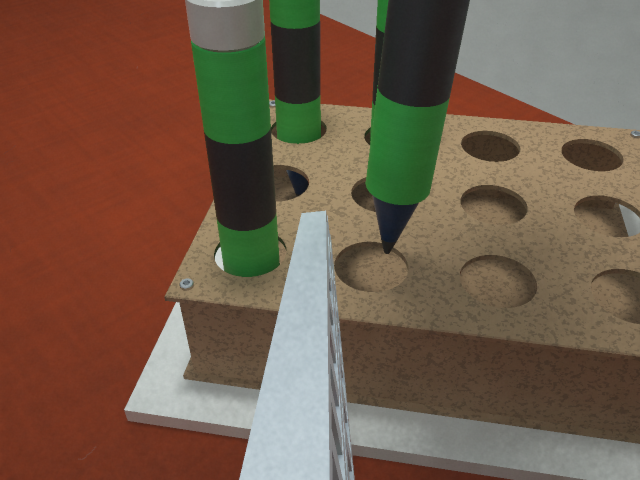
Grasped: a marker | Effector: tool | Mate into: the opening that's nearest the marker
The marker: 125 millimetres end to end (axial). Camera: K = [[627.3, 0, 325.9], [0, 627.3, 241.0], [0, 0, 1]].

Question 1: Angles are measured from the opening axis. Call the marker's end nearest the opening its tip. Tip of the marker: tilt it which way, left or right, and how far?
3° to the right

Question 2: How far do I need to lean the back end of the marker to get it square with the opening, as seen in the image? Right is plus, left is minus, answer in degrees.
-3°

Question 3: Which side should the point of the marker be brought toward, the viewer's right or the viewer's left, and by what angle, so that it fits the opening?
The viewer's right, 3°

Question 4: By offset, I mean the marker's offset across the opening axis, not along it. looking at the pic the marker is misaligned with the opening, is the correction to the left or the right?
to the left
